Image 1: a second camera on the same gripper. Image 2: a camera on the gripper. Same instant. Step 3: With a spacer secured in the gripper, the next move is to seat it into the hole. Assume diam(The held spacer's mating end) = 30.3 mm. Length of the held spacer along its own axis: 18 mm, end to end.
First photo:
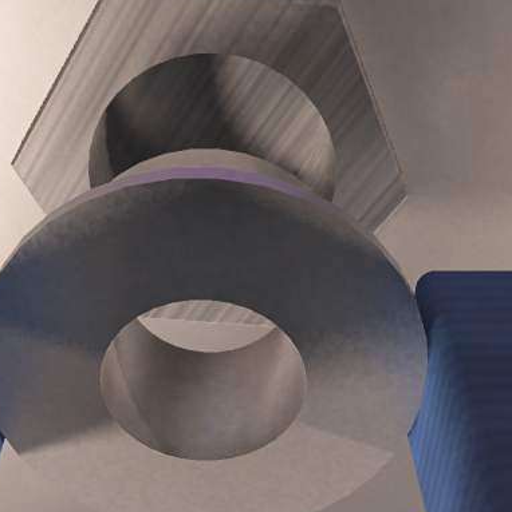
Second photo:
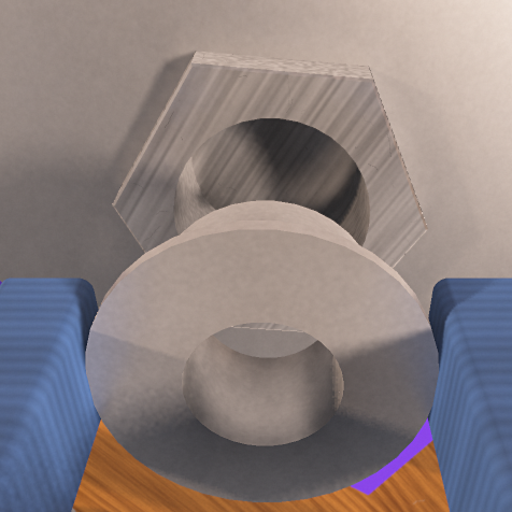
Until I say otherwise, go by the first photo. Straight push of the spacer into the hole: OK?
Yes. It's lined up and straight, so push it straight in.
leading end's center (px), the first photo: (208, 282)
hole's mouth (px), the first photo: (212, 180)
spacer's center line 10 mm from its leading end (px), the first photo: (206, 335)
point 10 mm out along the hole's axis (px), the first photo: (210, 215)
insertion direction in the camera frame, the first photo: [0.00, -0.64, 0.77]
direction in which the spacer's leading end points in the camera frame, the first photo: [0.00, -0.64, 0.77]
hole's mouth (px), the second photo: (272, 218)
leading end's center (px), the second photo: (266, 303)
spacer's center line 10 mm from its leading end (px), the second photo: (264, 347)
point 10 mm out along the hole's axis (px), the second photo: (270, 247)
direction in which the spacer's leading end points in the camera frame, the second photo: [0.00, -0.64, 0.77]
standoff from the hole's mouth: 25.9 mm
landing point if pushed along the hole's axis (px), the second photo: (270, 219)
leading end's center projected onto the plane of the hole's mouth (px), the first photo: (213, 179)
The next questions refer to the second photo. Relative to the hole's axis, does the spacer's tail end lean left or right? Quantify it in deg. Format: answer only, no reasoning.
0°
